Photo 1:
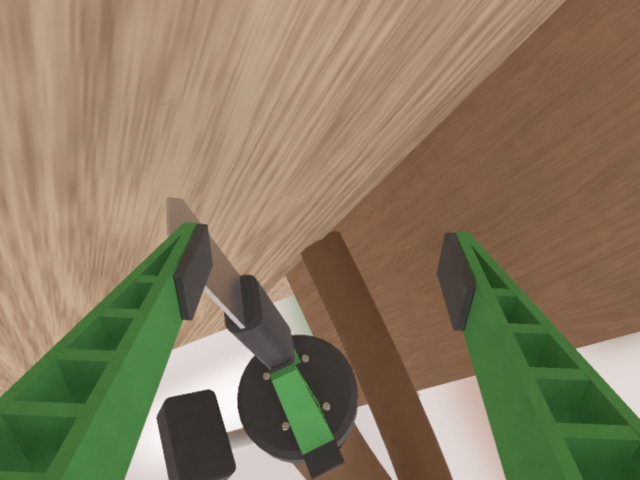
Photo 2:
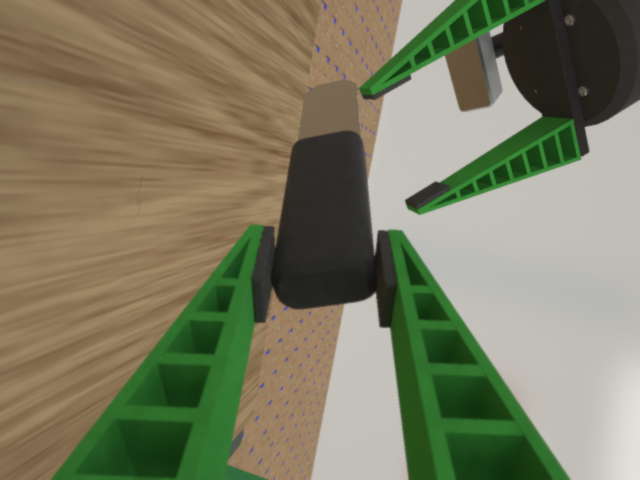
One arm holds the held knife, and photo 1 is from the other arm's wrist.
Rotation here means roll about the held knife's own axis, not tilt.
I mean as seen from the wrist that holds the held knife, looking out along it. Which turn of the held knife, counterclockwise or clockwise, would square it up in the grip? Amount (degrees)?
clockwise, 13.8°

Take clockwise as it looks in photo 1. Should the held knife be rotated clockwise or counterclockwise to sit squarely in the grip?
counterclockwise
